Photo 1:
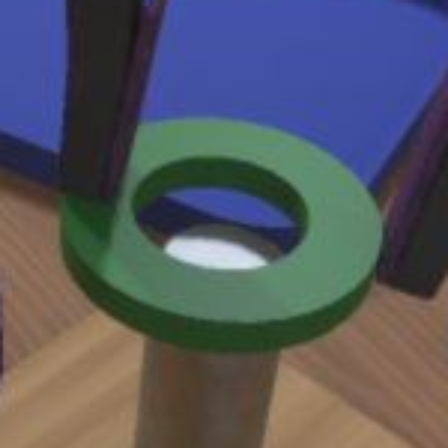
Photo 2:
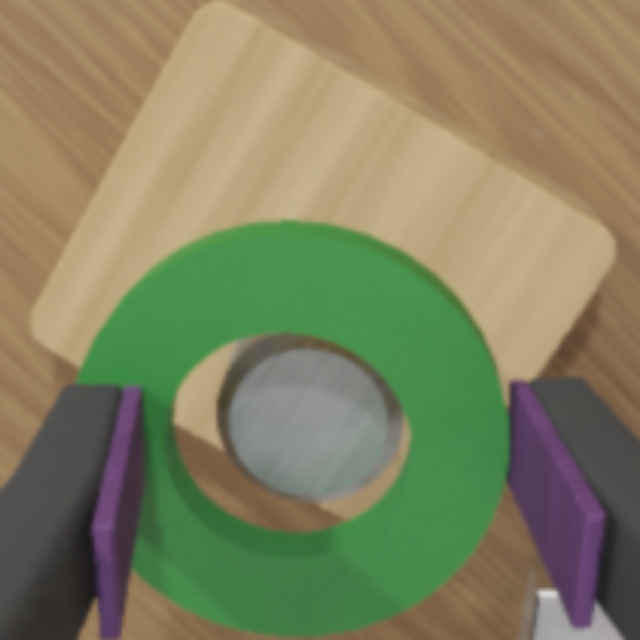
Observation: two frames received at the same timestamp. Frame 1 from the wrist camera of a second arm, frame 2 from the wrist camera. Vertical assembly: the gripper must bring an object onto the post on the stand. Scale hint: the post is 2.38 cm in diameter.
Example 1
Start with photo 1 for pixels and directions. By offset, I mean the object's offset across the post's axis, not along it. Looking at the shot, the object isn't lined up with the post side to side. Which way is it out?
Left

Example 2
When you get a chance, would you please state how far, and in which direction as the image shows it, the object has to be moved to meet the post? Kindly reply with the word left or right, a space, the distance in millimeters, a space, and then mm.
right 2 mm

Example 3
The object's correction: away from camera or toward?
Toward the camera.
